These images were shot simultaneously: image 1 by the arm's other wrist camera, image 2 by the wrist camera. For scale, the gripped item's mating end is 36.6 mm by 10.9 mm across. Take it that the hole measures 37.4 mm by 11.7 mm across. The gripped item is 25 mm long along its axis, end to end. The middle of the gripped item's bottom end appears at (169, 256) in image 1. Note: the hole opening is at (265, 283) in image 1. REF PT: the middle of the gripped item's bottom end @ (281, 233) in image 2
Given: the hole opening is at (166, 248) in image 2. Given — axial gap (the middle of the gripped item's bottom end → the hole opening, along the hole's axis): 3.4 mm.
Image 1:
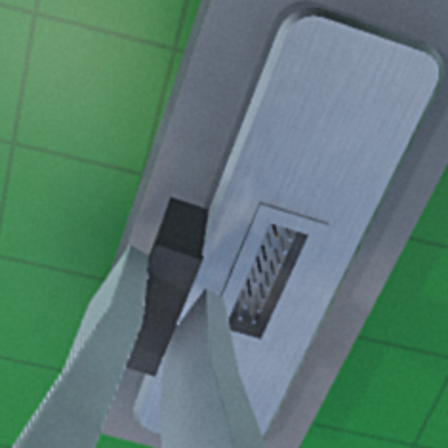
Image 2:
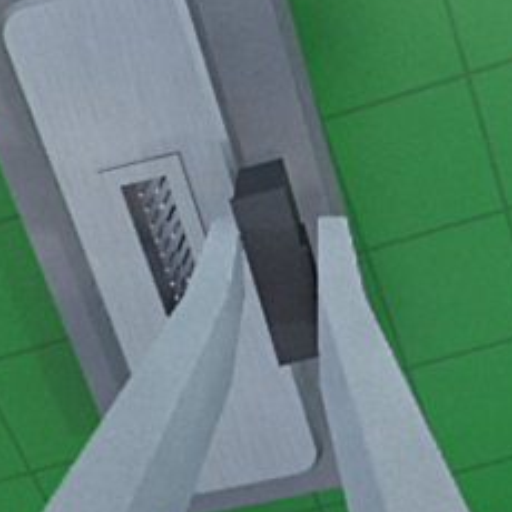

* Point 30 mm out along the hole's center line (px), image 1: (277, 350)
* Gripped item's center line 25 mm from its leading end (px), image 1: (155, 313)
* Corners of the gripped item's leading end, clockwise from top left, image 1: (170, 195), (209, 209), (168, 312), (132, 300)
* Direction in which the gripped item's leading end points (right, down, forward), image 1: [0.11, -0.41, 0.90]
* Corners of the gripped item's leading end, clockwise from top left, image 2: (238, 169), (282, 156), (322, 296), (279, 307)
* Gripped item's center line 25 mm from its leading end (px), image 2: (281, 278)
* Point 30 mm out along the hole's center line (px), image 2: (137, 317)
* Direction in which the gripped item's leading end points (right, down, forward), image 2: [-0.04, -0.18, 0.98]
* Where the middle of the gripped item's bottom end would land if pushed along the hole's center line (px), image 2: (281, 227)
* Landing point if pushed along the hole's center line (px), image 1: (169, 250)
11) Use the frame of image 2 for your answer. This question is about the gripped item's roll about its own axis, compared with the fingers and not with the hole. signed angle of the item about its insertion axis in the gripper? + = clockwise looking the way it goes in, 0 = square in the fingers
-15°
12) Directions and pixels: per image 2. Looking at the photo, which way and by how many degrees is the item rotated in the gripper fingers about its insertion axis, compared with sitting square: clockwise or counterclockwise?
counterclockwise, 15°
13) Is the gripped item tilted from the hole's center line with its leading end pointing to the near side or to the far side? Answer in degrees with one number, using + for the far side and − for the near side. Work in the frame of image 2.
6
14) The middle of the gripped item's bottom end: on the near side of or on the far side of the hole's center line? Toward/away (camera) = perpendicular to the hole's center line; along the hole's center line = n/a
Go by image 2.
Near side
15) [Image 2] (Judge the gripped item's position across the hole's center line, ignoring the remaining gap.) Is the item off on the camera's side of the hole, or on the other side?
the camera's side
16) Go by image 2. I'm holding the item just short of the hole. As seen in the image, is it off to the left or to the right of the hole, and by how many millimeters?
To the right, 26.1 mm
